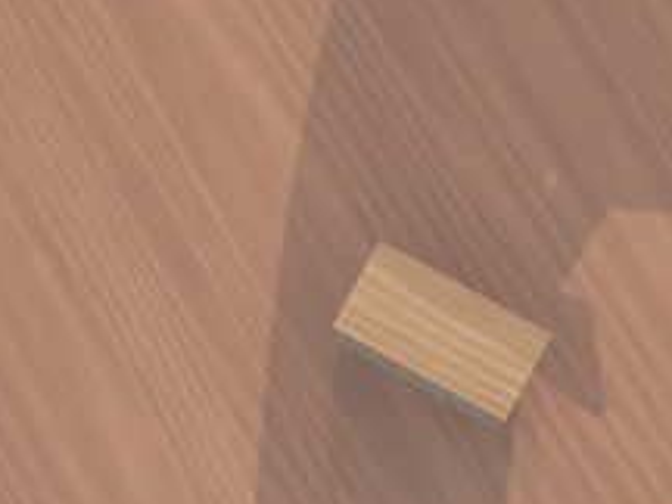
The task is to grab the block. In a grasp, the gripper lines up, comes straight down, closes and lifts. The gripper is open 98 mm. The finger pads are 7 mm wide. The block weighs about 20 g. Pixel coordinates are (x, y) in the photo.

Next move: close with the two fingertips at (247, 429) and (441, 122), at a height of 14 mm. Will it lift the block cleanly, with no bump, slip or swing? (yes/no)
no
